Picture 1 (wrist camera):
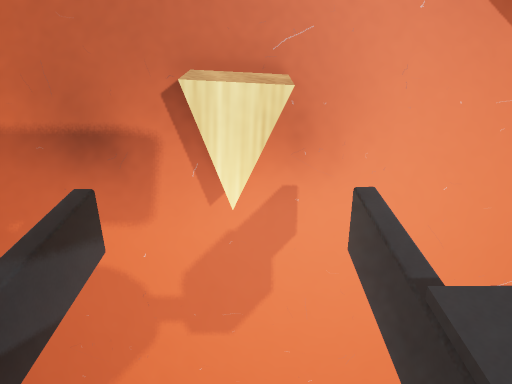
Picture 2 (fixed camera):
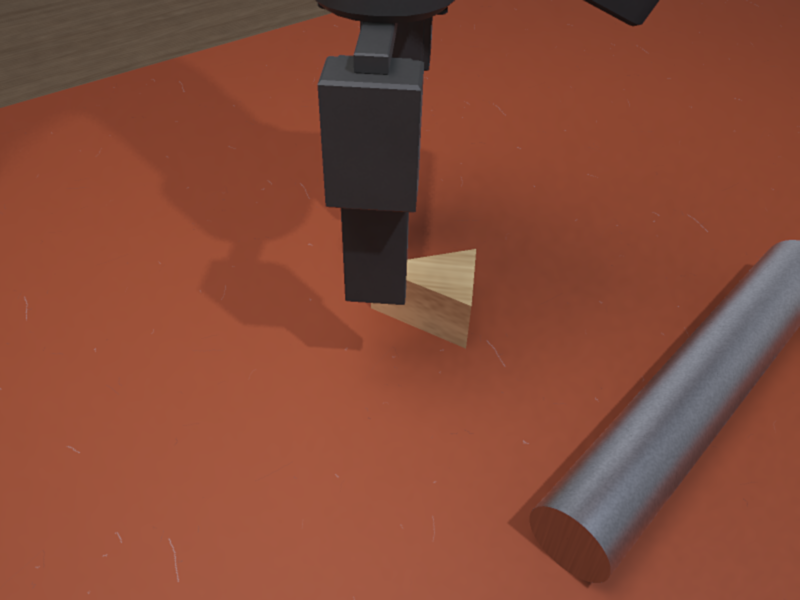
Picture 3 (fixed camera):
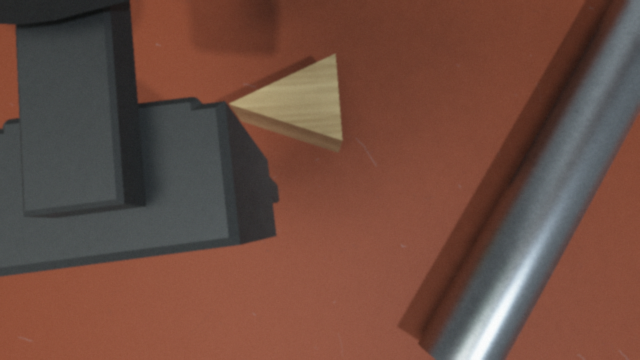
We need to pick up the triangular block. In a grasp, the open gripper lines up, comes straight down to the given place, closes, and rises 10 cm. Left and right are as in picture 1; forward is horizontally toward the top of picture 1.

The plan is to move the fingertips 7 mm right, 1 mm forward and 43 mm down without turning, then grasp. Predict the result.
It's held firmly, and lifts cleanly.

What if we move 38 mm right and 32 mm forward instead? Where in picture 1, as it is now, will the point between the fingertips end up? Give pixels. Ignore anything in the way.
(354, 121)
